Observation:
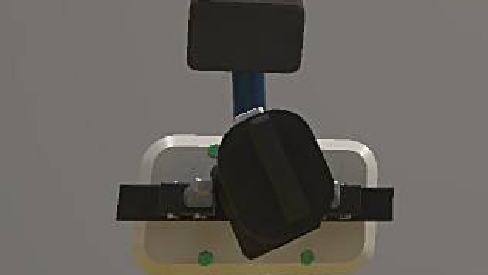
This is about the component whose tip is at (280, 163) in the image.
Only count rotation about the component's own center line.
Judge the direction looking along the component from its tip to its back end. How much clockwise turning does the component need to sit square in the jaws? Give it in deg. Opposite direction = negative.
27
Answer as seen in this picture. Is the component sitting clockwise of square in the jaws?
No
